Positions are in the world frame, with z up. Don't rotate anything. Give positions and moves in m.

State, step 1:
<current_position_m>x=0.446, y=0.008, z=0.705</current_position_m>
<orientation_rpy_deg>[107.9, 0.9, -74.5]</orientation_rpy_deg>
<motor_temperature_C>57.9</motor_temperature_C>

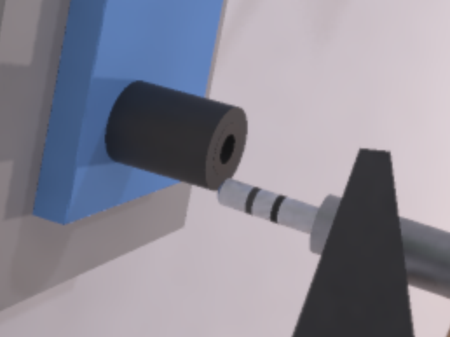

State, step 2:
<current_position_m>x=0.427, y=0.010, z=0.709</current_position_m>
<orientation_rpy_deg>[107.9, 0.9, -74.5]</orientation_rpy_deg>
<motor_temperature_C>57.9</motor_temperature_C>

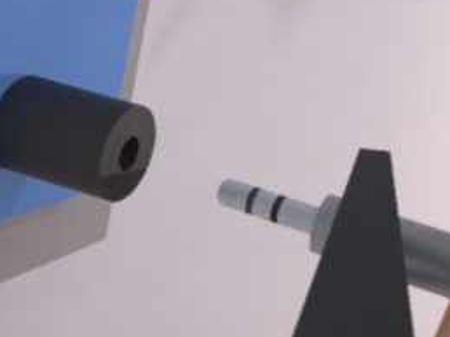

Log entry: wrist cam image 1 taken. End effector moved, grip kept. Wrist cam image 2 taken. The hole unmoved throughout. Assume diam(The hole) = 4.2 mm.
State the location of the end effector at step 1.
x=0.446, y=0.008, z=0.705
